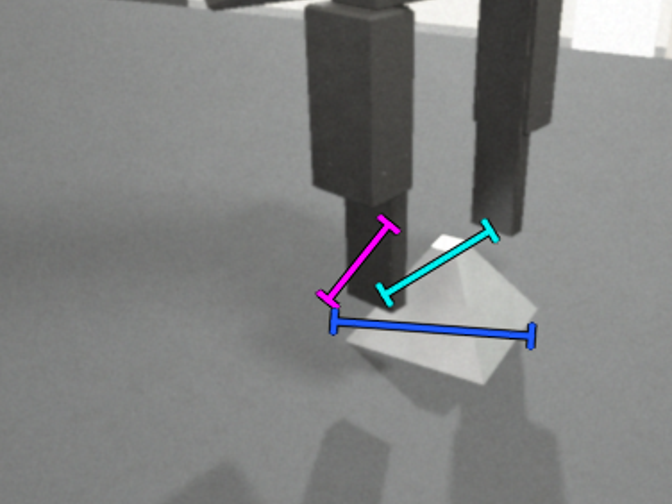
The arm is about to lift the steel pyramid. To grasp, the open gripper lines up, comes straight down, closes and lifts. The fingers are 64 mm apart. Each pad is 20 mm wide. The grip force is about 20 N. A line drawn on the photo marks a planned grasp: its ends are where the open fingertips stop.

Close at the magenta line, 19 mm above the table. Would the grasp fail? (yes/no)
yes
